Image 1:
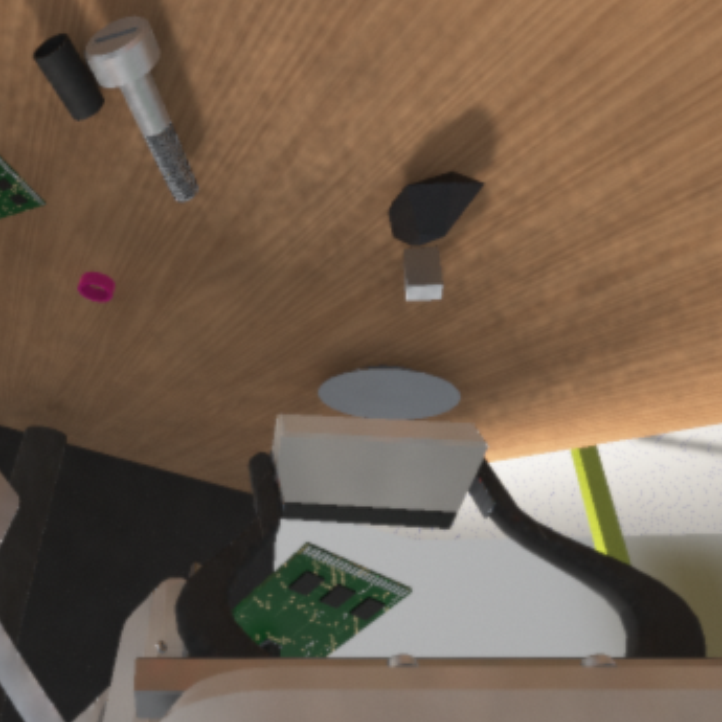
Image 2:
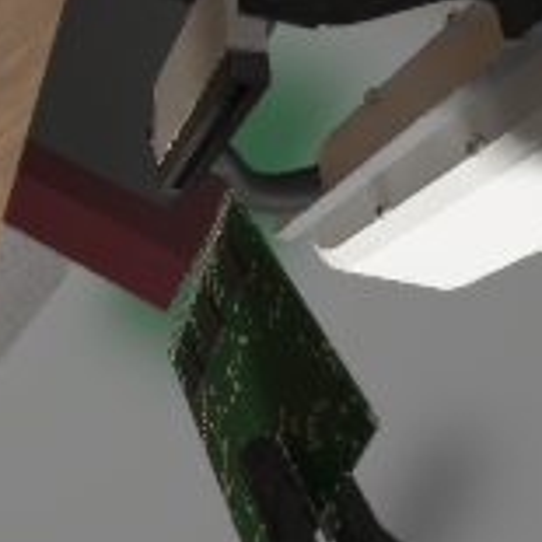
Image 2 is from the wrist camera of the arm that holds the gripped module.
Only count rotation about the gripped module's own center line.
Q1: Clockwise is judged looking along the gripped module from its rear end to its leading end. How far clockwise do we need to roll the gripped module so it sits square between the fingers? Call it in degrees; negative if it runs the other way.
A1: -9.0
